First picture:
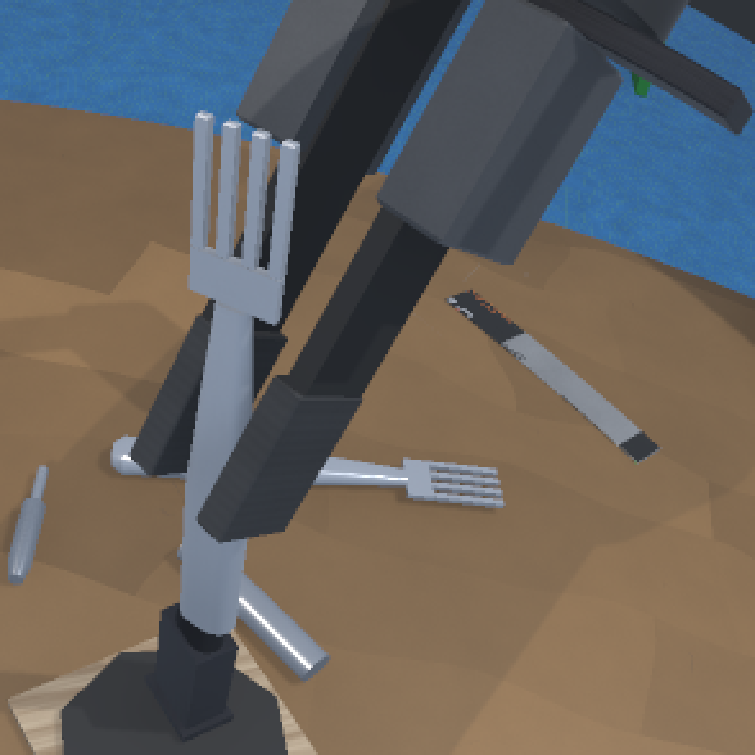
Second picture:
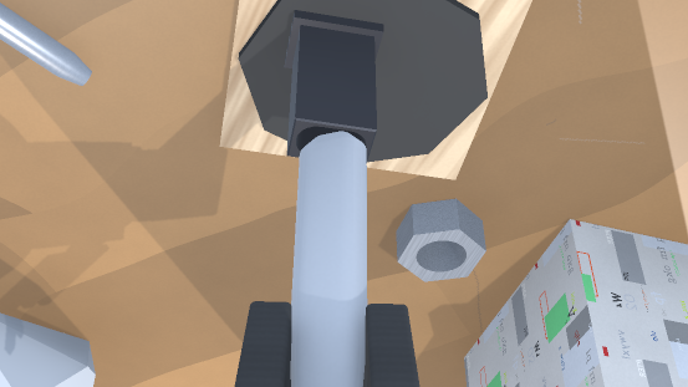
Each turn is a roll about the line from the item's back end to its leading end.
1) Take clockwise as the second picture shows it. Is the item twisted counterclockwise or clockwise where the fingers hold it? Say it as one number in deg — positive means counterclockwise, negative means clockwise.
18

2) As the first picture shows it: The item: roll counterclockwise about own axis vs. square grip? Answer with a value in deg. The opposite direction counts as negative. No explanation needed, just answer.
18
